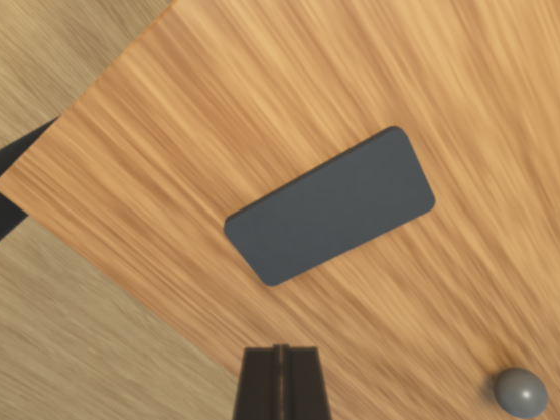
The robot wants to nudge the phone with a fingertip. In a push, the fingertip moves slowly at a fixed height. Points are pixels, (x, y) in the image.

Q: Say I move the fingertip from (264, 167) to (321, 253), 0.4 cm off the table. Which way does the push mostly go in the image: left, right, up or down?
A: down

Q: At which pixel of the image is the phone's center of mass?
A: (326, 213)

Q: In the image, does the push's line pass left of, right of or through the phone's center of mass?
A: Left of it

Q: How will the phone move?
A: It slides, and turns counterclockwise by about 45° (seen from above).
